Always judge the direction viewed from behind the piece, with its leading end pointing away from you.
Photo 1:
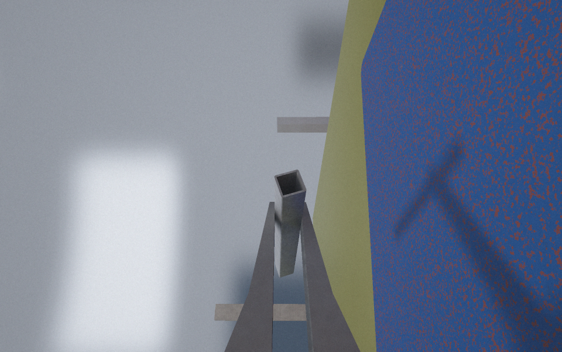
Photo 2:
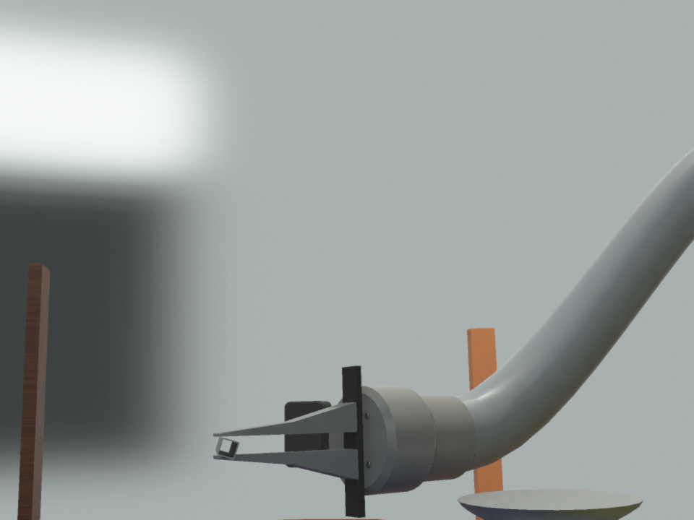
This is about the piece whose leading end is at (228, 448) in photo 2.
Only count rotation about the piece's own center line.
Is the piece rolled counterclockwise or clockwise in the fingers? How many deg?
18° counterclockwise

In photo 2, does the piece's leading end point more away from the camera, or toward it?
Toward

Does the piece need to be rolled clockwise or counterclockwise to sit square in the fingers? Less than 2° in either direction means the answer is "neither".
Clockwise
